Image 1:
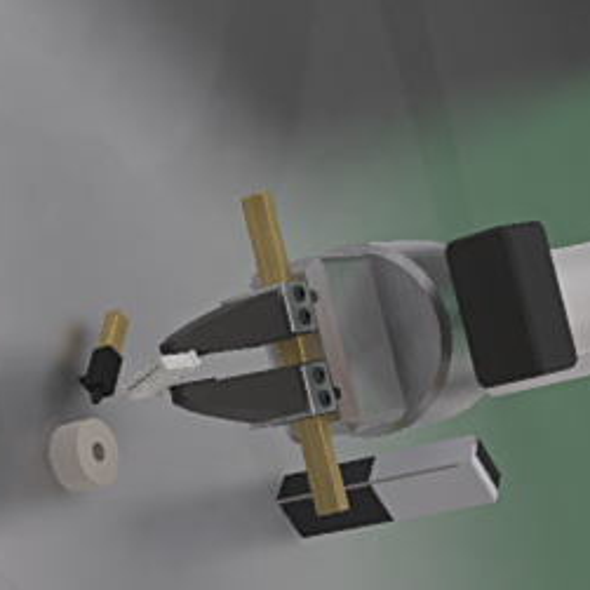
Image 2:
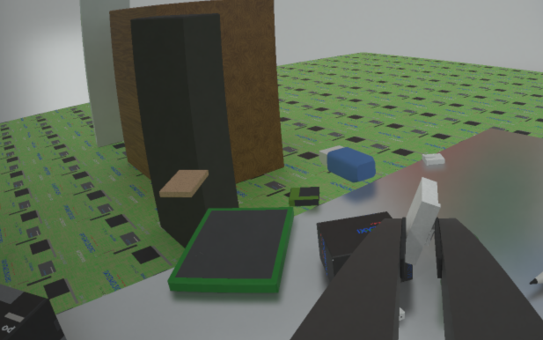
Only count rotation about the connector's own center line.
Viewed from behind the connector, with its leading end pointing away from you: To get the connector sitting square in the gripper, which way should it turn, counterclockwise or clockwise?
Counterclockwise
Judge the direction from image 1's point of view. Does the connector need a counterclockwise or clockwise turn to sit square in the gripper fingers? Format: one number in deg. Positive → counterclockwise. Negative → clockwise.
-19.9
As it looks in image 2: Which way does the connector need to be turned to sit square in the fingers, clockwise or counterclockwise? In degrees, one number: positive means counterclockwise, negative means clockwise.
19.9
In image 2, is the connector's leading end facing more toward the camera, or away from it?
Away
